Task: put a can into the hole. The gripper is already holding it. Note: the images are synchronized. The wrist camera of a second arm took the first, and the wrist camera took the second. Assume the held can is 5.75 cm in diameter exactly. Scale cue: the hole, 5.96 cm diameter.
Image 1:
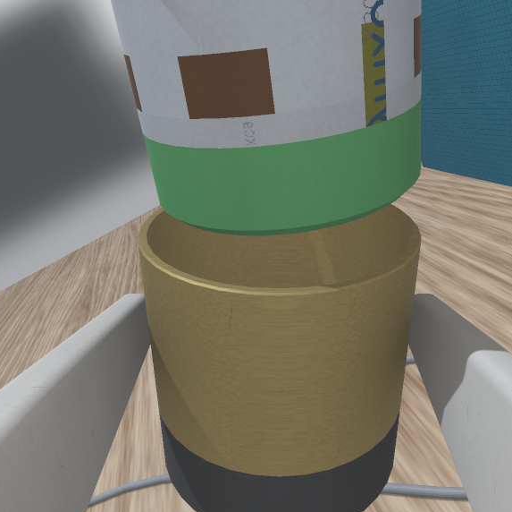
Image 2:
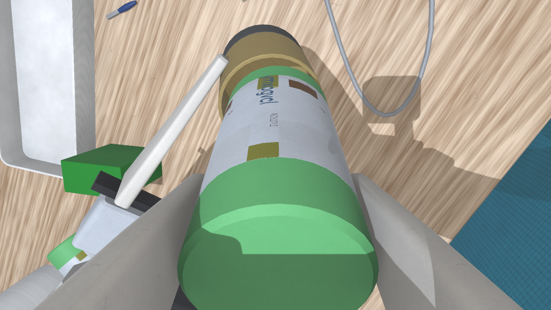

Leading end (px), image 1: (288, 183)
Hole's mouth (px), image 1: (279, 224)
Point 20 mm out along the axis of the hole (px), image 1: (279, 137)
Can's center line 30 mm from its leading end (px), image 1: (271, 40)
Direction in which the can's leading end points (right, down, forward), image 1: [0.12, 0.88, 0.46]
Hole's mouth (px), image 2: (271, 106)
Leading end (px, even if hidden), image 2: (277, 113)
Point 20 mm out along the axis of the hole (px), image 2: (275, 122)
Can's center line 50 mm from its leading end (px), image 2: (277, 161)
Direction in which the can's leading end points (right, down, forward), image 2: [0.00, -0.53, 0.85]
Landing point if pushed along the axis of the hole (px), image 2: (275, 106)
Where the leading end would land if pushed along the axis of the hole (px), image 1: (288, 222)

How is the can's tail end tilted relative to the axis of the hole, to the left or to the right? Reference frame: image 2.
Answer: Left

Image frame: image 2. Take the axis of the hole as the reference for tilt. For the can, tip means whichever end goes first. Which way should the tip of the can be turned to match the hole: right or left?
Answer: Left

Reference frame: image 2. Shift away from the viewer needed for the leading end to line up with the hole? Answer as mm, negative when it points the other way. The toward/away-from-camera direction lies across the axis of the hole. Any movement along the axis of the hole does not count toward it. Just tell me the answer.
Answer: -1

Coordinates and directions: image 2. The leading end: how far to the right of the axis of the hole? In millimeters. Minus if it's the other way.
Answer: +3

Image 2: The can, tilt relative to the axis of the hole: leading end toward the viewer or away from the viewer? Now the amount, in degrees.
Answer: Away, 4°

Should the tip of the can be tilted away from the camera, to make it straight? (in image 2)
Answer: No
